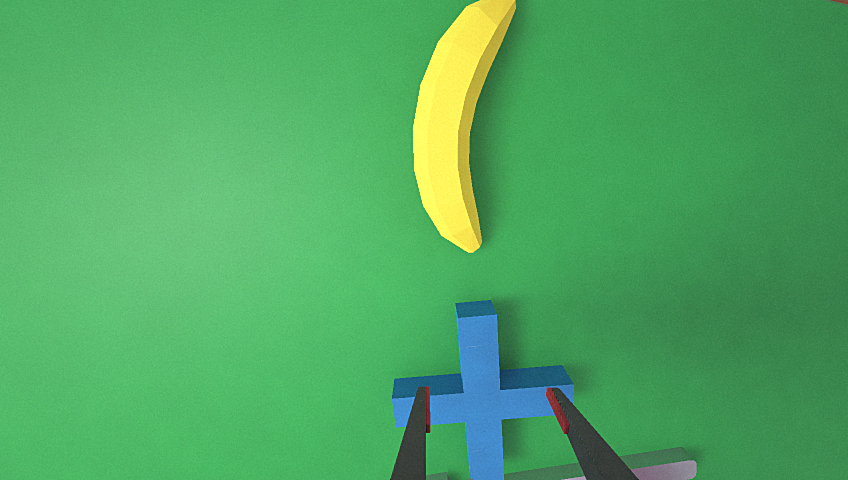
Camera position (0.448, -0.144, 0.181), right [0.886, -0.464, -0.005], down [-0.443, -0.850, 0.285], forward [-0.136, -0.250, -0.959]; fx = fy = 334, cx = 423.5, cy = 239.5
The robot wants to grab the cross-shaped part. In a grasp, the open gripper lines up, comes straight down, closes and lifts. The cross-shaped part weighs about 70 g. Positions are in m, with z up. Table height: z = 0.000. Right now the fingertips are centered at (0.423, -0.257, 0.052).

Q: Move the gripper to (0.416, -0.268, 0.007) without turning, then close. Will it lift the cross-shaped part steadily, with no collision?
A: Yes.

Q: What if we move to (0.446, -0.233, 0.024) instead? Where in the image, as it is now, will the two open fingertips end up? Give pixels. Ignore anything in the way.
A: (447, 300) and (552, 301)

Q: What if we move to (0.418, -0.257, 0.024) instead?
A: (421, 357) and (520, 357)

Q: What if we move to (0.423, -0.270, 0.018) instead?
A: (439, 365) and (534, 366)

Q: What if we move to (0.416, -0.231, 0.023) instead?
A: (395, 320) and (497, 320)

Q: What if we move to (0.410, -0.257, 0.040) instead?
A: (407, 382) and (514, 383)

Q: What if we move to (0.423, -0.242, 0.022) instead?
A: (417, 331) and (517, 331)

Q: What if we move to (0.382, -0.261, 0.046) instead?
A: (361, 419) and (469, 419)
